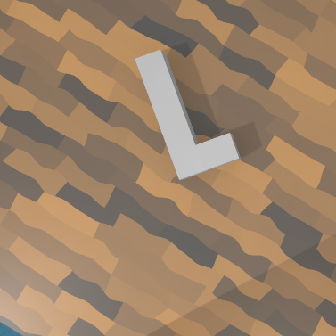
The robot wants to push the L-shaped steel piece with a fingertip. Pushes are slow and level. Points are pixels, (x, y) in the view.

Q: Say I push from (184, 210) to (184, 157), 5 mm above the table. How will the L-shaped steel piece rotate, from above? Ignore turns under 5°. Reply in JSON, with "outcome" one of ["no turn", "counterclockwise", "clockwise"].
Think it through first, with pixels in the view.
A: In the view, it goes mostly up.
The center of mass is at (182, 124).
The push's line passes through the center of mass.
Pushing up, through the center of mass, slides it with almost no turn.
Answer: {"outcome": "no turn"}
